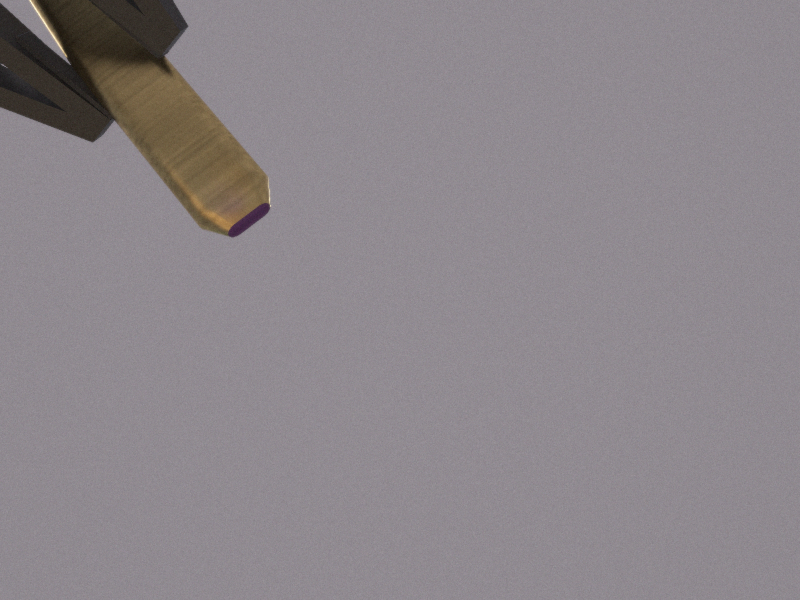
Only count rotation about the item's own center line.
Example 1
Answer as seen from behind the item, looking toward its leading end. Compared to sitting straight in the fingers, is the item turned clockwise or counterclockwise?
Counterclockwise
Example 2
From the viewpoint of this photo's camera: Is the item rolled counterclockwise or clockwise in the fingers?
Clockwise
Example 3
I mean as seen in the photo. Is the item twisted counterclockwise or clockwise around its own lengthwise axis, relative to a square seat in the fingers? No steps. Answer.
Clockwise
